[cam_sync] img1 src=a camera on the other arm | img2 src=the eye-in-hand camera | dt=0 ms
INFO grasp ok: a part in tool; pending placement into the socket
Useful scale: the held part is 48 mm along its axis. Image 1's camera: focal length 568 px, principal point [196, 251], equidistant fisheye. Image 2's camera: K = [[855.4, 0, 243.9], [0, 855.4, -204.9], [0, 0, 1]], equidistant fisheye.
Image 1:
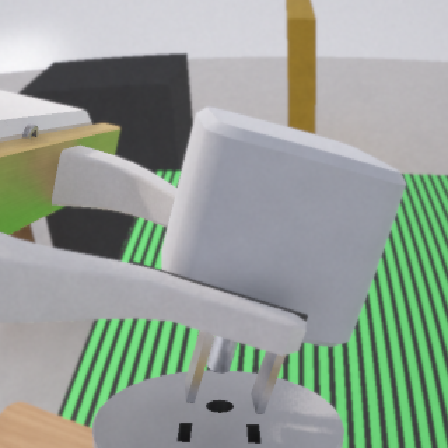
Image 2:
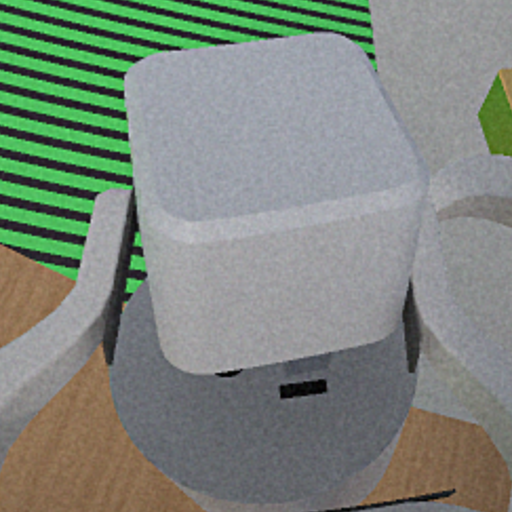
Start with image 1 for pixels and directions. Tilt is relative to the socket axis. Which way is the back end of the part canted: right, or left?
It's canted right.
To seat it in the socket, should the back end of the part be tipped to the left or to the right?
left
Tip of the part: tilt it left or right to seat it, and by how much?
Right by 14°
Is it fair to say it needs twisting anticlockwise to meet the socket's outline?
No
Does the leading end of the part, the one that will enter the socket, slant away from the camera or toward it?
away
